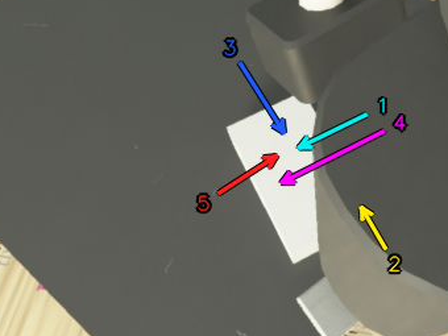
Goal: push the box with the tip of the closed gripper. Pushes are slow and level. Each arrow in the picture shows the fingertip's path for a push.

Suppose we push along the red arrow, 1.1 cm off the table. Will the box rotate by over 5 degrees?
Yes
